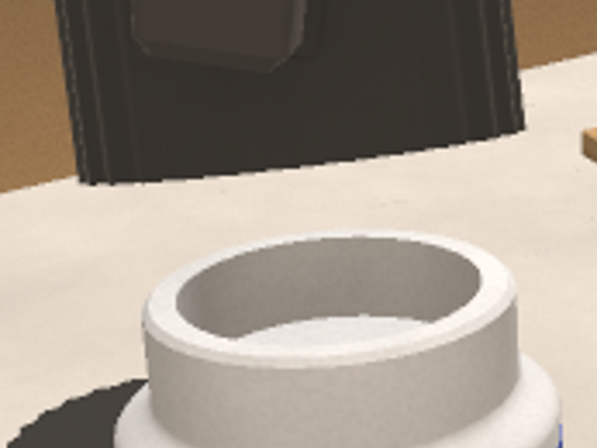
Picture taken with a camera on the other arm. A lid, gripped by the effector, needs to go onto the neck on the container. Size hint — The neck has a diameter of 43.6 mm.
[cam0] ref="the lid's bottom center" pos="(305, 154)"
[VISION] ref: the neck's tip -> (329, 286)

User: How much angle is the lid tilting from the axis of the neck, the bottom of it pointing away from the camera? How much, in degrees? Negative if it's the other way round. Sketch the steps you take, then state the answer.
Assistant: If it were straight, the lid would be seen about 75° from end-on
It's seen about 87° from end-on
Its upper end leans 87 - 75 = 12° farther from the camera, so its bottom points closer to the camera
Final answer: -12

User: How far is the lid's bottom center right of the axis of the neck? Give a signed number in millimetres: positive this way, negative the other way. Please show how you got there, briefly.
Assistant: Bottom at (305, 154), neck at (329, 286)
Gap along the axis ≈ 15.7 mm
Pushed straight on, it lands at (315, 282)
Its miss has a component of 13.9 px left
Scale that way ≈ 8.55 px/mm
Offset = 13.9 / 8.55 = 1.6 mm
Final answer: -1.6

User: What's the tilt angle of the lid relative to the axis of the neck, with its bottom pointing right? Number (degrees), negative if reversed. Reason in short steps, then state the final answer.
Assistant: Bottom at (305, 154)
10 mm back along its center line: (294, 68)
If it were straight, that would be at (298, 69)
The difference has a component of 4.0 px left
At about 8.82 px/mm, that's 4.0 / 8.82 = 0.5 mm
Its upper end leans asin(0.5 / 10) = 3° that way, so its bottom points right
Final answer: +3

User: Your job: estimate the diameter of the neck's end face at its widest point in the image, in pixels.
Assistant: 359 px

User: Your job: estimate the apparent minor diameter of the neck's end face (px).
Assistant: 125 px

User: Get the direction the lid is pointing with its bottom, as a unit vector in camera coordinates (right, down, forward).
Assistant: [0.11, 0.99, 0.07]
